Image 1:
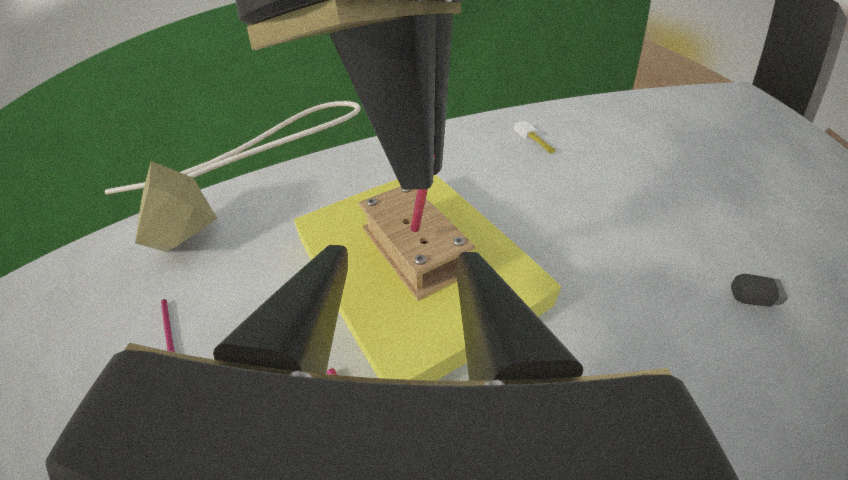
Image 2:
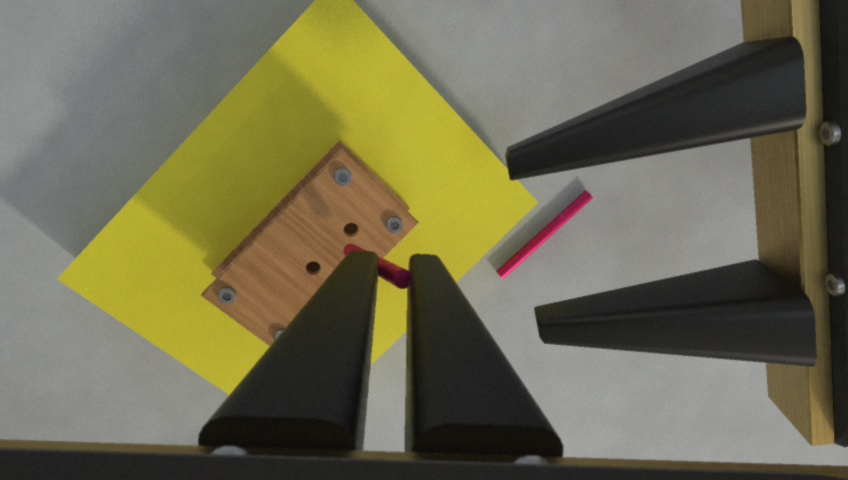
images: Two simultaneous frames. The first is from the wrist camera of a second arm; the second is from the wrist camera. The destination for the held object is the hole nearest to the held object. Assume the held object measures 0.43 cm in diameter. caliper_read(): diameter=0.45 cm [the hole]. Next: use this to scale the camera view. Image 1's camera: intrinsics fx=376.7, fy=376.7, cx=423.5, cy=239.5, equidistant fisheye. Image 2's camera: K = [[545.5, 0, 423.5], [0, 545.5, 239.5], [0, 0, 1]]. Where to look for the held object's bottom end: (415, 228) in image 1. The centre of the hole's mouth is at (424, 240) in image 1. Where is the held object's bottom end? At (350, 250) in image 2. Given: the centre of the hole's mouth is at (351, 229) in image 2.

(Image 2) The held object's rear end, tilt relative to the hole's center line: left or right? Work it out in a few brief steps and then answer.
Tip at (350, 250)
30 mm back along its center line: (379, 266)
If it were straight, that would be at (357, 292)
The difference has a component of 26.3 px right
At about 4.2 px/mm, that's 26.3 / 4.2 = 6.3 mm
Its rear end leans asin(6.3 / 30) = 12° that way, so its tip points left
Answer: Right
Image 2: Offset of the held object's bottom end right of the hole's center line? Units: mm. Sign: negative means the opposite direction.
-1.3
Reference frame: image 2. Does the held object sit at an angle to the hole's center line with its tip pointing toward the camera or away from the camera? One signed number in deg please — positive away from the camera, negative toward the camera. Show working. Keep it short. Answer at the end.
Tip at (350, 250)
30 mm back along its center line: (379, 266)
If it were straight, that would be at (357, 292)
The difference has a component of 19.0 px toward the camera
At about 3.85 px/mm, that's 19.0 / 3.85 = 4.9 mm
Its rear end leans asin(4.9 / 30) = 9° that way, so its tip points away from the camera
Answer: 9
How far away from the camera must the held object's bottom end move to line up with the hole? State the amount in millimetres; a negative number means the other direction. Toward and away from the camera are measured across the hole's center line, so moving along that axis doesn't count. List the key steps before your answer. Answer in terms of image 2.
Image 2: tip at (350, 250), hole at (351, 229)
Image 1: tip at (415, 228), hole at (424, 240)
Let g be the gap along the axis, d the offset away from image 2's camera, and s the offset to the right in image 2
s ≈ -1.3 mm
In image 2 it looks 6.0 mm out along the axis: 0.3 g + 0.95 d + 0.01 s = 6.0
In image 1 it looks 5.8 mm out along the axis: 0.72 g + 0.07 d - 0.69 s = 5.8
Solving: g = 6.4 mm, d = 4.3 mm
Answer: -4.3
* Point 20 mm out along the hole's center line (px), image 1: (423, 207)
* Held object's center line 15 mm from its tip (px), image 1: (418, 208)
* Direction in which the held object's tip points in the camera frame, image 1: [-0.13, 0.54, 0.83]
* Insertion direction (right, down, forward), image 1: [0.02, 0.72, 0.70]
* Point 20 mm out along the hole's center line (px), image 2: (355, 251)
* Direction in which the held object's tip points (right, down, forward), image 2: [-0.36, -0.11, 0.93]
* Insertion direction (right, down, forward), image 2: [-0.18, -0.31, 0.93]
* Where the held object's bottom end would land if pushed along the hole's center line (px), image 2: (349, 243)
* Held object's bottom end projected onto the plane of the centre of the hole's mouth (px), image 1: (415, 238)
